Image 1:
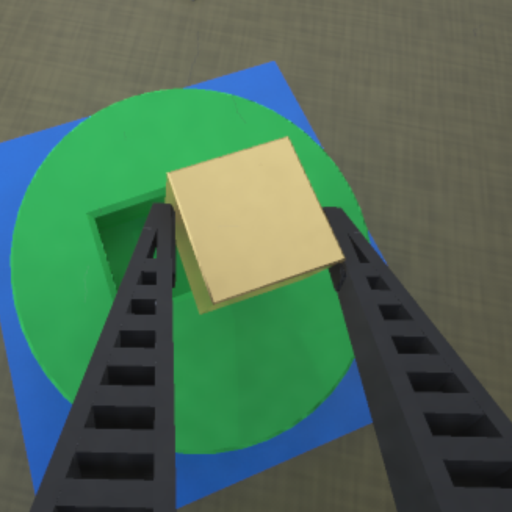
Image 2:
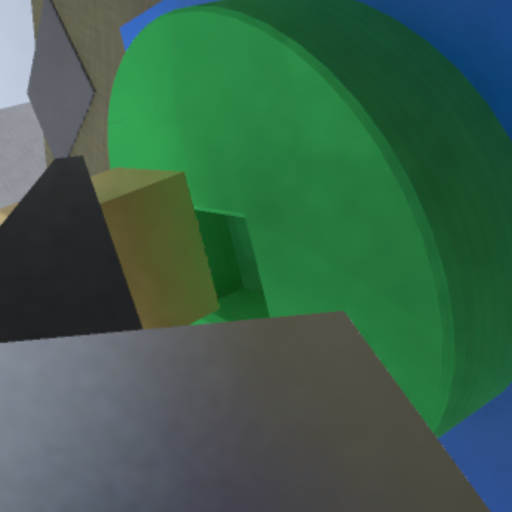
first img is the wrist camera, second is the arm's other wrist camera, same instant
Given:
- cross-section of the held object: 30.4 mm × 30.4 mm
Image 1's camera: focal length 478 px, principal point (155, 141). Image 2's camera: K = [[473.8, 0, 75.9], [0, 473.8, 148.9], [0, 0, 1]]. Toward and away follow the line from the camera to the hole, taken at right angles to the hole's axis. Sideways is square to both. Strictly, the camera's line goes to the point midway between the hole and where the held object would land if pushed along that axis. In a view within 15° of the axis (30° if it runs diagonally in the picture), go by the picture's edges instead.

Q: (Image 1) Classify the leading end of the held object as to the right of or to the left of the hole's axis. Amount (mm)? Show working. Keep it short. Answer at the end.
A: Leading end at (231, 244), hole at (156, 246)
Gap along the axis ≈ 17.2 mm
Pushed straight in, it lands at (223, 256)
Its miss has a component of 66.3 px to the right
Scale that way ≈ 3.11 px/mm
Offset = 66.3 / 3.11 = 21.3 mm
So: 21.3 mm right

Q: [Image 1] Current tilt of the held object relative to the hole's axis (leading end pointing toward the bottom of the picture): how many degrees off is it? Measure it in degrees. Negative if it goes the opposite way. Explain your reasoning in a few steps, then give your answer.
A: Leading end at (231, 244)
30 mm back along its center line: (250, 218)
If it were straight, that would be at (251, 213)
The difference has a component of 5.2 px toward the bottom of the picture
At about 4.23 px/mm, that's 5.2 / 4.23 = 1.2 mm
Its rear end leans asin(1.2 / 30) = 2° that way, so its leading end points toward the top of the picture
So: -2

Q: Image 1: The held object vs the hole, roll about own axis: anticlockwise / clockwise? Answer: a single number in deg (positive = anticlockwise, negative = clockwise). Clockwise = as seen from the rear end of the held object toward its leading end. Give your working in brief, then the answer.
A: Across its leading end, its midline runs from (213, 197) to (251, 295)
Matched to the hole, that would run from (212, 197) to (252, 294)
So it's rolled about 2° clockwise
So: -2

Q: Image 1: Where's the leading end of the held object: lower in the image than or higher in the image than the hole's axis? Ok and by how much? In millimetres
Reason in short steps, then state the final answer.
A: Leading end at (231, 244), hole at (156, 246)
Gap along the axis ≈ 17.2 mm
Pushed straight in, it lands at (223, 256)
Its miss has a component of 10.0 px toward the bottom of the picture
Scale that way ≈ 3.12 px/mm
Offset = 10.0 / 3.12 = 3.2 mm
So: 3.2 mm lower

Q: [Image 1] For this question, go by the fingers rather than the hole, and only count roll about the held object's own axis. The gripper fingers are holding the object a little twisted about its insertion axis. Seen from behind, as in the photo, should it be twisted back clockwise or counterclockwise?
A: Clockwise

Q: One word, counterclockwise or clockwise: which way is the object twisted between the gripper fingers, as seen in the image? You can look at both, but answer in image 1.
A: counterclockwise

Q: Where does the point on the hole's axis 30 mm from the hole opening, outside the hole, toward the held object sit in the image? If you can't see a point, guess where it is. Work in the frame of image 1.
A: (158, 220)

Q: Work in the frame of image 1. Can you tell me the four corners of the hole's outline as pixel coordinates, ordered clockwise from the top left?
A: (93, 216), (185, 185), (223, 278), (124, 315)

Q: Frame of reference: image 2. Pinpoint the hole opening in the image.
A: (214, 271)

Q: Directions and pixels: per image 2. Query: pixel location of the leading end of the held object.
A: (163, 229)

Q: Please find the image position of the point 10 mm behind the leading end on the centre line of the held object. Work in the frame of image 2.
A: (128, 244)

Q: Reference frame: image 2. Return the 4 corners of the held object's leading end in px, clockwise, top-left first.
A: (118, 168), (184, 173), (219, 305), (147, 272)

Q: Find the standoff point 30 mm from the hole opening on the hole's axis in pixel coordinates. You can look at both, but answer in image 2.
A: (118, 312)

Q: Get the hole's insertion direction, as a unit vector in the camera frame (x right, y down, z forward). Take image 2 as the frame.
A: [0.90, -0.26, 0.33]

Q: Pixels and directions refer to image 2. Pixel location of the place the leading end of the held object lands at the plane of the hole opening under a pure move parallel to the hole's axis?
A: (221, 207)

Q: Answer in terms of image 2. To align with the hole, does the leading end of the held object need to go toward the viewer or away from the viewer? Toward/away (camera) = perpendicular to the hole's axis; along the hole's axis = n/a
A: Away

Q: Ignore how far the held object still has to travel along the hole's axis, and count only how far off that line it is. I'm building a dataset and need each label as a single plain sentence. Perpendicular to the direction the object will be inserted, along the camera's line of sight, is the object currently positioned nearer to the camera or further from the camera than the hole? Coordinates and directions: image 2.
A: It is positioned nearer to the camera.

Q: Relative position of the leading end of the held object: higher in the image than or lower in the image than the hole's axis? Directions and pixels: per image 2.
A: Higher
